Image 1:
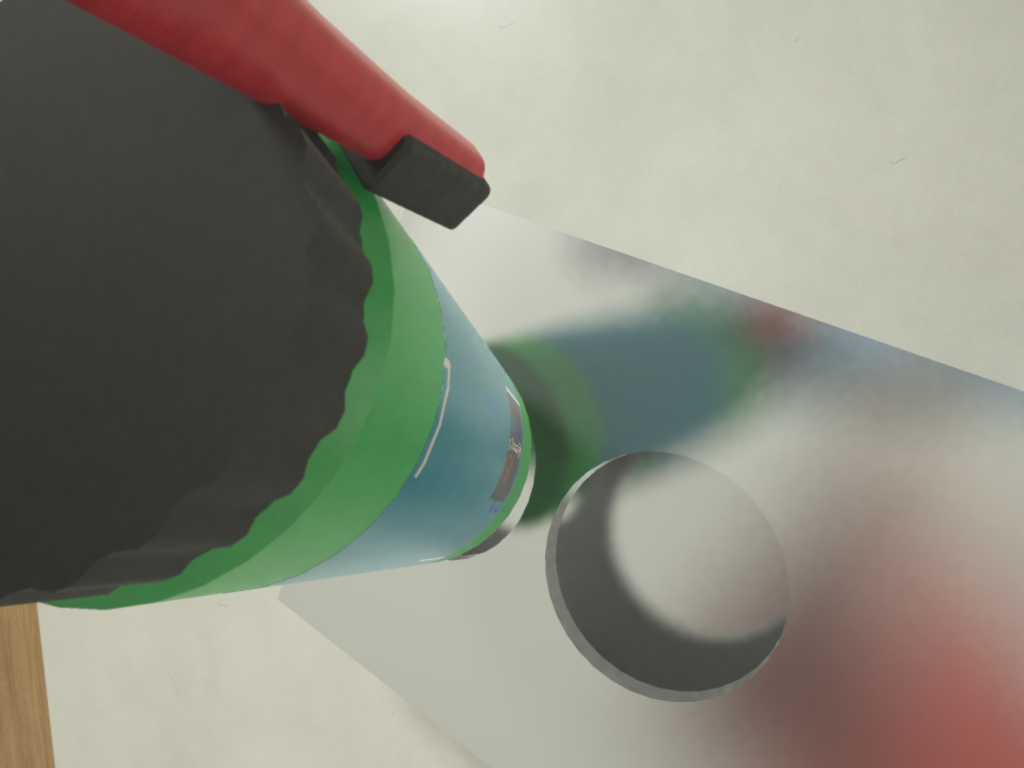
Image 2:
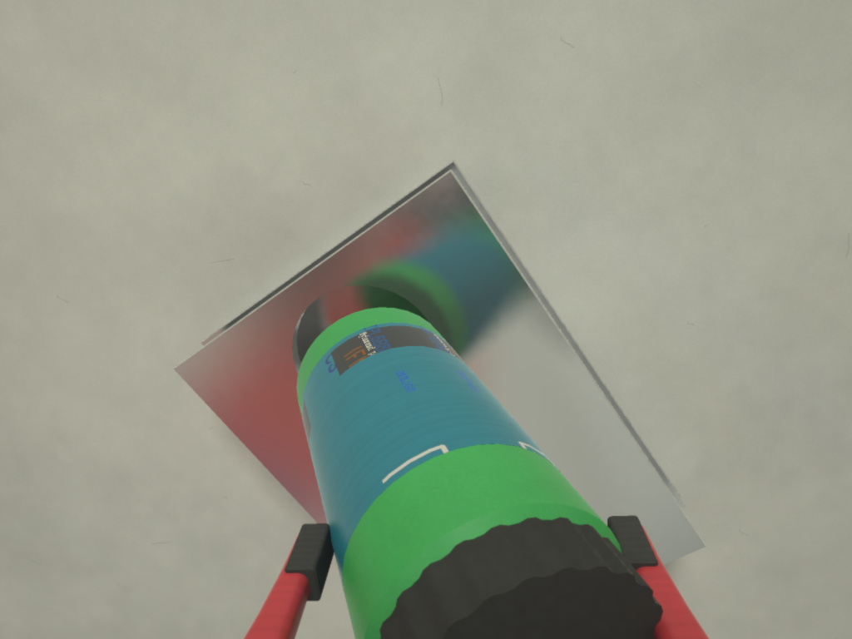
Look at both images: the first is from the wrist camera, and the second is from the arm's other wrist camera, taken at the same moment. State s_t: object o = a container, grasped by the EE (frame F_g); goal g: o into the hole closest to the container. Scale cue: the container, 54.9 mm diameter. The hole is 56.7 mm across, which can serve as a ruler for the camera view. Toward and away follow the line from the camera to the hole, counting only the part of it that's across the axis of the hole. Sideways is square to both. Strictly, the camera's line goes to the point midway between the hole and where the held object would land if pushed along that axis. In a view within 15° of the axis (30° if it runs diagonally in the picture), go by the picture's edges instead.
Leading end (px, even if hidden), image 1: (420, 447)
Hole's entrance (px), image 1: (441, 454)
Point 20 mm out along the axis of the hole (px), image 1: (395, 461)
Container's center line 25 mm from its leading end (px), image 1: (387, 433)
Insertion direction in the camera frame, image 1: [0.47, 0.01, 0.88]
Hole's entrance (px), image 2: (365, 355)
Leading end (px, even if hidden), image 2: (375, 378)
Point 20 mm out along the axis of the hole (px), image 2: (355, 380)
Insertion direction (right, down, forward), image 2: [0.08, -0.38, 0.92]
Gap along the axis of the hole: 17.6 mm
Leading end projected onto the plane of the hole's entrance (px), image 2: (383, 356)
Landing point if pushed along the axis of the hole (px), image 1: (459, 442)

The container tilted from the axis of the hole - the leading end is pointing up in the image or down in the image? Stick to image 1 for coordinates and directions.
Down

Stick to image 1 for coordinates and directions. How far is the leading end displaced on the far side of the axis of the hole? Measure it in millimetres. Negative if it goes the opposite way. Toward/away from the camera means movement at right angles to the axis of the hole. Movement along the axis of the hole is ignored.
-6.3

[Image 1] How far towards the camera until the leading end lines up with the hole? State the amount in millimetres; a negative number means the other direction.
-6.3

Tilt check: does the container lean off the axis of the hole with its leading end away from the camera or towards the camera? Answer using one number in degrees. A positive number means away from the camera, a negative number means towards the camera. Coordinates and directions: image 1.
+21

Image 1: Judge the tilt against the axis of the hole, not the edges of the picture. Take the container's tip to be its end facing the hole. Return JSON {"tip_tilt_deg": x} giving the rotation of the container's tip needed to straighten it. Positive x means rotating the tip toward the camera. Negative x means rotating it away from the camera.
{"tip_tilt_deg": 21}
